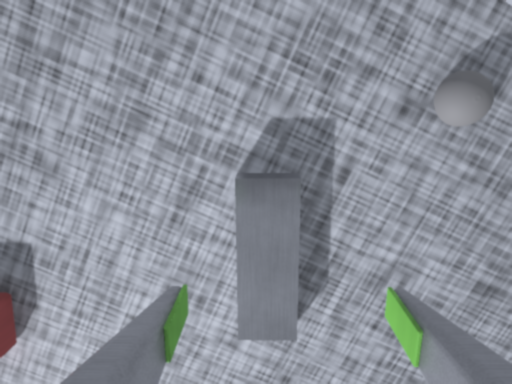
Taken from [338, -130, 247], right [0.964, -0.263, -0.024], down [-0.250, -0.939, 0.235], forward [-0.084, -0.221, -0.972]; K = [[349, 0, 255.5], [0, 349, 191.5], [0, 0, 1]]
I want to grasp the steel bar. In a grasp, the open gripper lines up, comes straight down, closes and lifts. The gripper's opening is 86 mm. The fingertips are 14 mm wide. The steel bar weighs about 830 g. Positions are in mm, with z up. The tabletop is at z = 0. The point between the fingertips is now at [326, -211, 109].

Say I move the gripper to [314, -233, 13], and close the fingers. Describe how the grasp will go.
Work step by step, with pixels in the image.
Open fingertips: [210, 258] and [329, 259]
Their height above the table: 13 mm
Way in: clear.
The fingers overlap it by 7 mm from their tips.
Width at the pads: 43 mm
Once gripped, the pads press on it head-on.
Weight: about 830 g
Center of mass: [267, 258], 1 mm horizontally from the middle of where it's gripped
The pads can hold that.
Answer: It's held firmly, and lifts cleanly.

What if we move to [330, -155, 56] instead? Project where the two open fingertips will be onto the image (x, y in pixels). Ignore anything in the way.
[185, 157] and [342, 158]

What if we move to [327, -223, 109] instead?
[199, 321] and [394, 324]

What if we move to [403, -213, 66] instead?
[340, 227] and [501, 228]

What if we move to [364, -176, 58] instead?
[253, 177] and [411, 178]

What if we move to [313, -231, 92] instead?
[183, 322] and [355, 325]

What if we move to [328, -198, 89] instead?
[193, 252] and [371, 254]

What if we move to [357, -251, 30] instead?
[275, 277] and [403, 279]
